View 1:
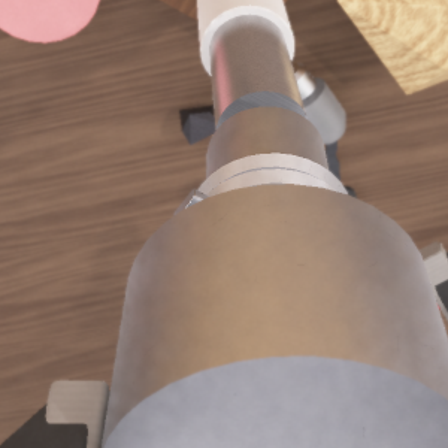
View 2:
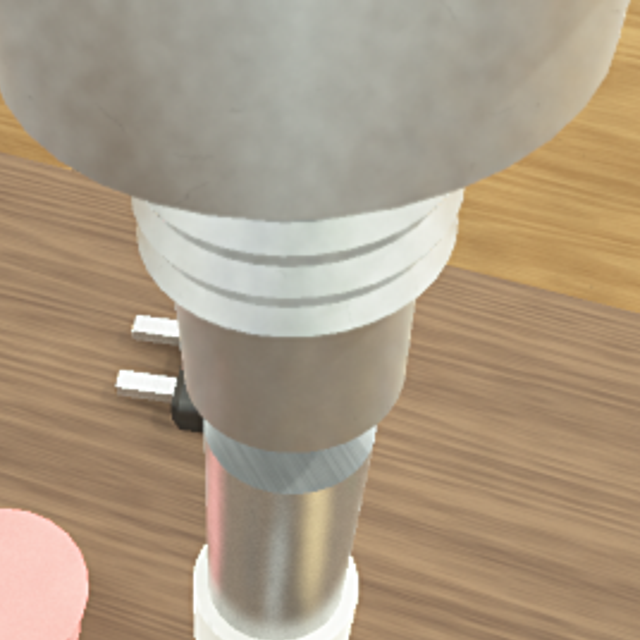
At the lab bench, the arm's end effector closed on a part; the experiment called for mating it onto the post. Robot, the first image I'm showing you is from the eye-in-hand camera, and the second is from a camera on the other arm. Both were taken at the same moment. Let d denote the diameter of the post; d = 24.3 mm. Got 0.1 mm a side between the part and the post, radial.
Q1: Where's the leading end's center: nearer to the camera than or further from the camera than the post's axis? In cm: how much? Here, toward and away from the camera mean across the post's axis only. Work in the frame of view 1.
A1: 0.04 cm nearer

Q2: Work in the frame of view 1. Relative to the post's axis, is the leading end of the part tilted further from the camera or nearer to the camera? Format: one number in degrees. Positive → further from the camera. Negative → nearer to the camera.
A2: 1

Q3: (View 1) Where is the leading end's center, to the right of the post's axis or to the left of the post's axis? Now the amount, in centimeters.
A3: 0.03 cm left
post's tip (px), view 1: (262, 131)
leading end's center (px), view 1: (265, 156)
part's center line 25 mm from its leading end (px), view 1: (270, 220)
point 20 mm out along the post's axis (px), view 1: (270, 176)
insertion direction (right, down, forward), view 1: [-0.05, -0.53, 0.84]
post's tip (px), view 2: (289, 422)
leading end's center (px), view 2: (293, 366)
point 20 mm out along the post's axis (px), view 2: (298, 326)
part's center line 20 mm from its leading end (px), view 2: (294, 250)
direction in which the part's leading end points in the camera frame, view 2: [0.08, 0.51, 0.85]
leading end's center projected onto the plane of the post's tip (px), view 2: (288, 419)
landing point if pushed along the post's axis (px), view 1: (261, 130)

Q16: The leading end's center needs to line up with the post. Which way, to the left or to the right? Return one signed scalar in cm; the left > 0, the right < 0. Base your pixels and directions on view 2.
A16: -0.01

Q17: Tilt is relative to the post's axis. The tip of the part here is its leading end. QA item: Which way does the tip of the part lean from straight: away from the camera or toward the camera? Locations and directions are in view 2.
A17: The tip leans 2° toward the camera.

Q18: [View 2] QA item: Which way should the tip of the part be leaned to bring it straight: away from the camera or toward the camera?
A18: The tip should be leaned 2° away from the camera.
